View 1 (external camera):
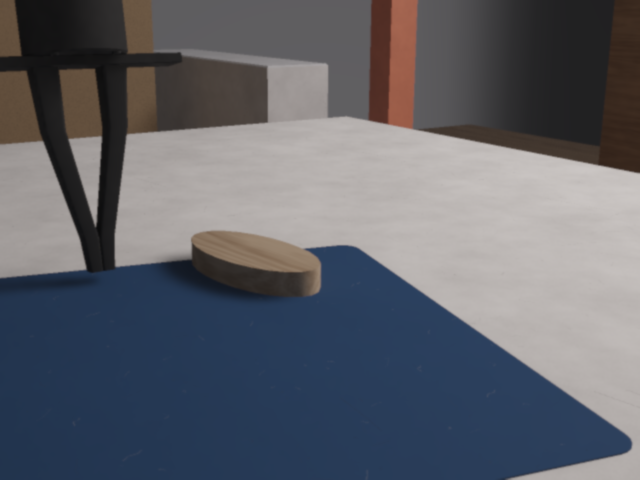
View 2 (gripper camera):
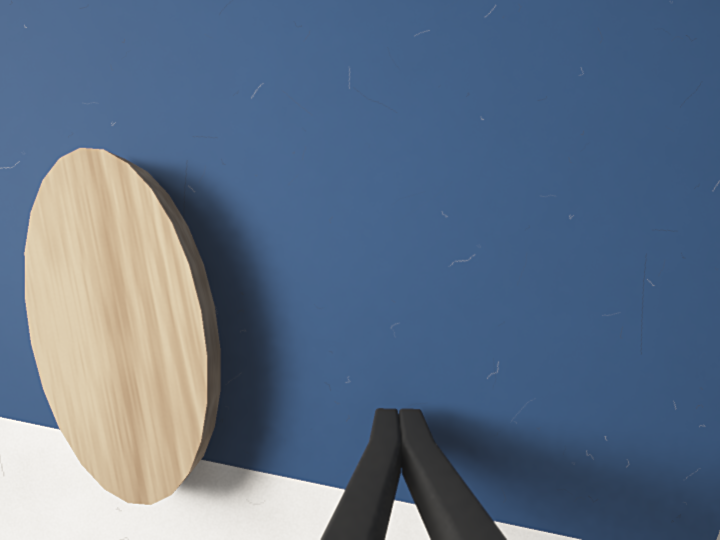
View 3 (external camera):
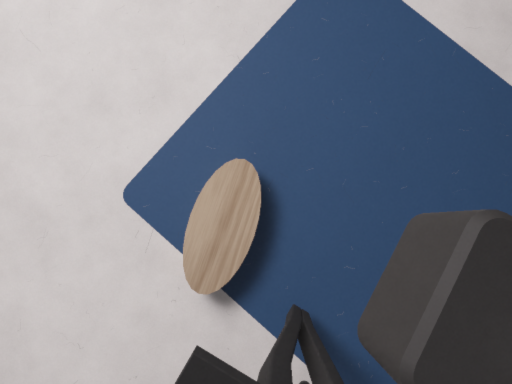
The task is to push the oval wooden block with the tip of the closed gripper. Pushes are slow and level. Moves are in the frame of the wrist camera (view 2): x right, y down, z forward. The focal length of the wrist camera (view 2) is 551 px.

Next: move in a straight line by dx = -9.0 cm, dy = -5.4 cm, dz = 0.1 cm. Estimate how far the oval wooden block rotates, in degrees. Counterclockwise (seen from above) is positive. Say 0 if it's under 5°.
23

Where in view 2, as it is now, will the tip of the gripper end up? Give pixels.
(111, 253)

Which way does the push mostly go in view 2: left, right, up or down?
left

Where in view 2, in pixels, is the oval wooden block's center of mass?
(126, 324)

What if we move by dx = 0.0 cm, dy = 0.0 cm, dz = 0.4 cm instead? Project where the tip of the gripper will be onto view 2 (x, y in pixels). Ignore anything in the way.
(397, 422)
